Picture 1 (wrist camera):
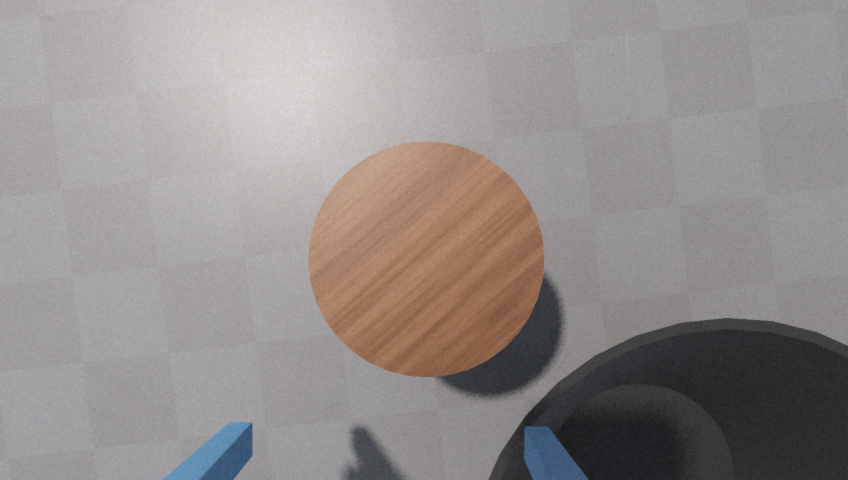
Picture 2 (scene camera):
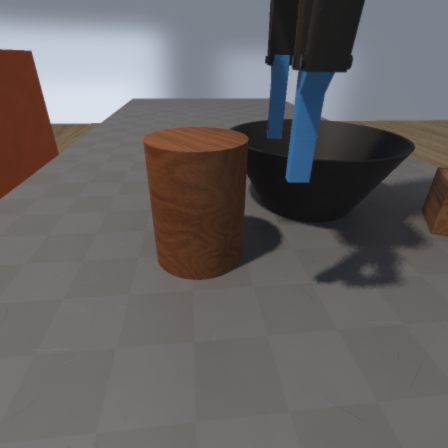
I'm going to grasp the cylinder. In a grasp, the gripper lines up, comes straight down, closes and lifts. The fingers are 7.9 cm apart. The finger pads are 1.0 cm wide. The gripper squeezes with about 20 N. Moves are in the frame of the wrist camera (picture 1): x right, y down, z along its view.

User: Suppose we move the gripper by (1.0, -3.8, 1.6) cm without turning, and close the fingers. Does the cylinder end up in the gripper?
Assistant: Yes.

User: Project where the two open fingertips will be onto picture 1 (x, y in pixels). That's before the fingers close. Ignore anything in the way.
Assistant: (299, 301) and (543, 305)

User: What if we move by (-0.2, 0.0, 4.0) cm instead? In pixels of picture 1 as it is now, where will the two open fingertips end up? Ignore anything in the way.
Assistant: (283, 396) and (496, 399)
